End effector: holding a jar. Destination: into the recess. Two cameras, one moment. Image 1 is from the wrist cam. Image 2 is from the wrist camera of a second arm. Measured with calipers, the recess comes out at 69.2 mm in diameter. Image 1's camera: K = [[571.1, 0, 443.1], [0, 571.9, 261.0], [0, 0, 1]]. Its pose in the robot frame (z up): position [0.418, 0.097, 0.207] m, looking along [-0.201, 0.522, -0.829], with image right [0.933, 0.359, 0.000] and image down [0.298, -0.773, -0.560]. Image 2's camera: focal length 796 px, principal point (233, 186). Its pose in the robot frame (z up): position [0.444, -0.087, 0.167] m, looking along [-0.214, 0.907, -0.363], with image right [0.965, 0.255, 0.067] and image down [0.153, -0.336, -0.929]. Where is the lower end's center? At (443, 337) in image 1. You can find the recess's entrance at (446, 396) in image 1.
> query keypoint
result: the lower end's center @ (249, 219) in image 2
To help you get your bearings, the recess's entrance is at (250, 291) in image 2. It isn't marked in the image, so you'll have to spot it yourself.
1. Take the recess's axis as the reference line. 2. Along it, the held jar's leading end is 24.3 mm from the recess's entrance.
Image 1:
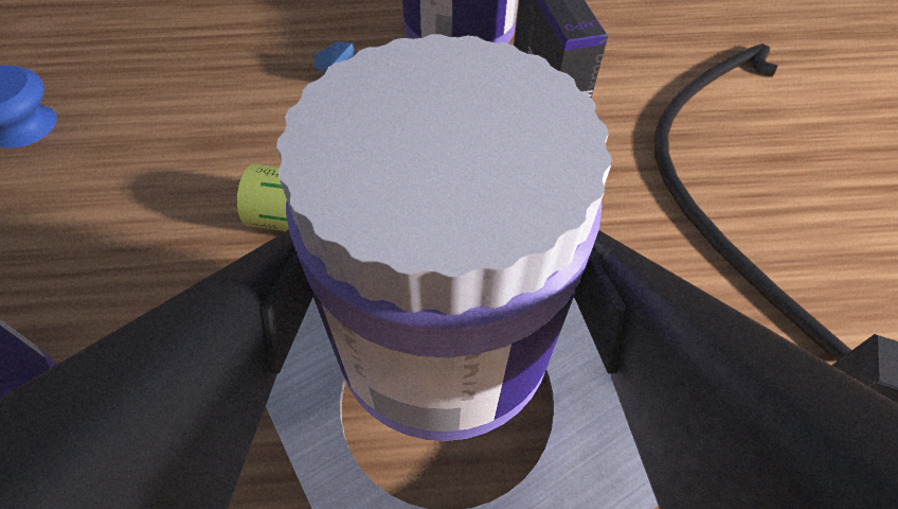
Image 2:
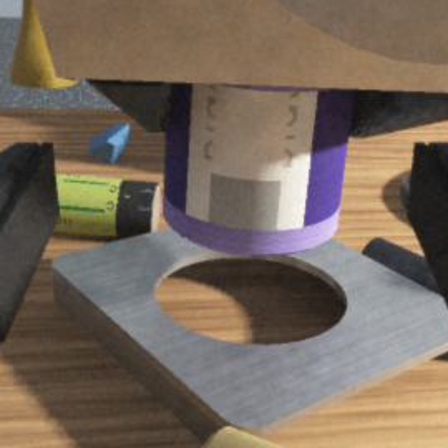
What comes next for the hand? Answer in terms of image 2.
Move the jar 2.6 mm right and 8.6 mm closer to the camera. Then slide it straight in.
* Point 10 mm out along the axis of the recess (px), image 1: (447, 384)
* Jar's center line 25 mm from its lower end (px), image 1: (443, 295)
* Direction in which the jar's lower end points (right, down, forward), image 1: [0.00, 0.55, 0.83]
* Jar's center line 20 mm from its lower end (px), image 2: (253, 167)
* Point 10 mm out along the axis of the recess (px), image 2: (252, 266)
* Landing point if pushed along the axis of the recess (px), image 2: (244, 279)
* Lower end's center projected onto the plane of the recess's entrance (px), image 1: (443, 370)
